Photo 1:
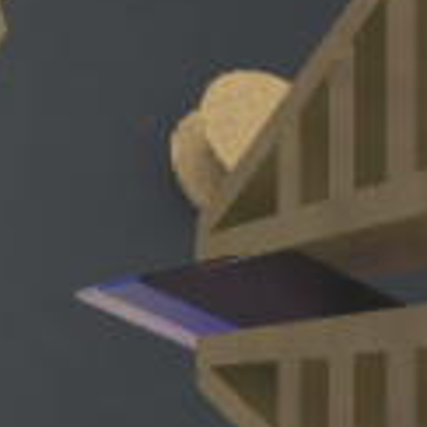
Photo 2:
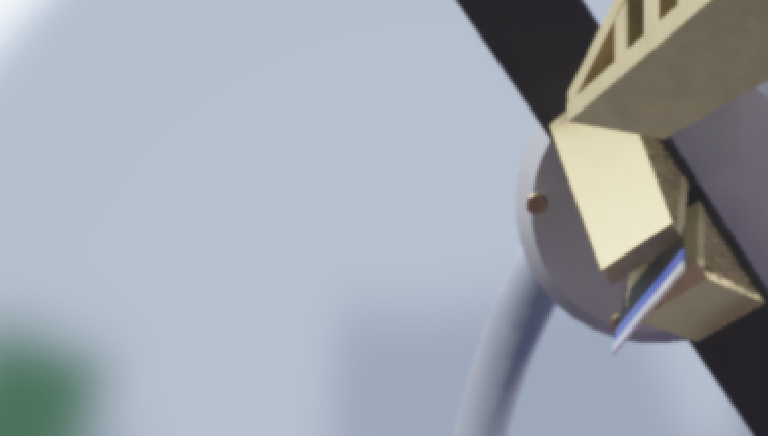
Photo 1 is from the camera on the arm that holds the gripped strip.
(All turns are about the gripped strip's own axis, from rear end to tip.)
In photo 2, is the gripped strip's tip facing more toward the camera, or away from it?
toward
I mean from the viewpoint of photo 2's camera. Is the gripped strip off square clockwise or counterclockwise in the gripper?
counterclockwise
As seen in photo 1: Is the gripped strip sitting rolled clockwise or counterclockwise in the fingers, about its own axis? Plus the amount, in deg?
19.8° clockwise
